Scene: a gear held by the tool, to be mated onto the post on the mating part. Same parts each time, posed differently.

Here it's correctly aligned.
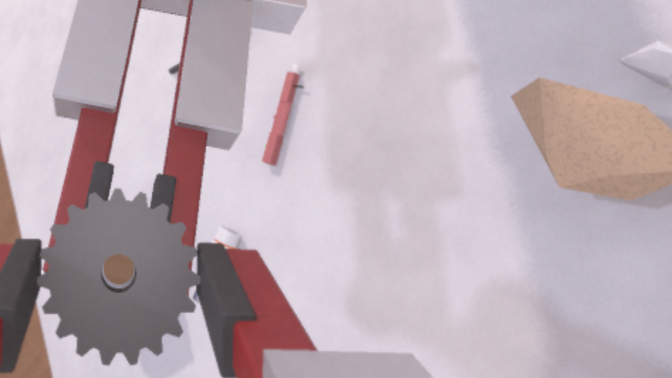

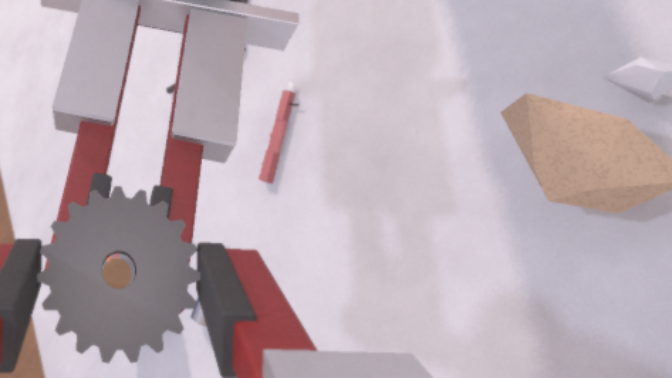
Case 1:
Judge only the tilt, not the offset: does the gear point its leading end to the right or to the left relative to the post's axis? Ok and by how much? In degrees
0°
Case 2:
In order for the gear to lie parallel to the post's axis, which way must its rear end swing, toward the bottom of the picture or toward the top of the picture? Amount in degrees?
Down, 4°
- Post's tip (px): (116, 274)

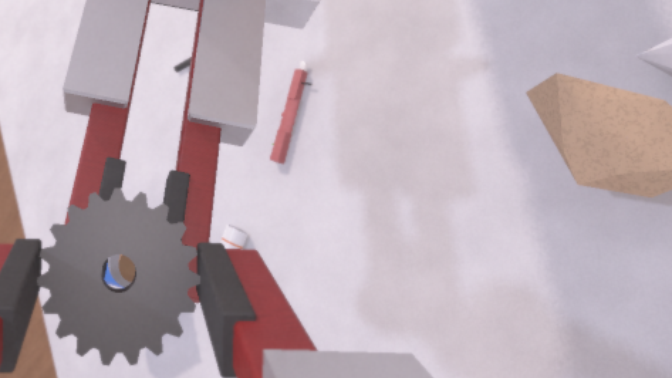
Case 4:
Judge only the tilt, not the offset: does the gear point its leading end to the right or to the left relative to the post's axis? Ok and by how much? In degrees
0°
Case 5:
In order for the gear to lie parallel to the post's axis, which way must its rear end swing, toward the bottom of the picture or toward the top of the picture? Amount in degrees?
0°
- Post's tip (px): (134, 265)
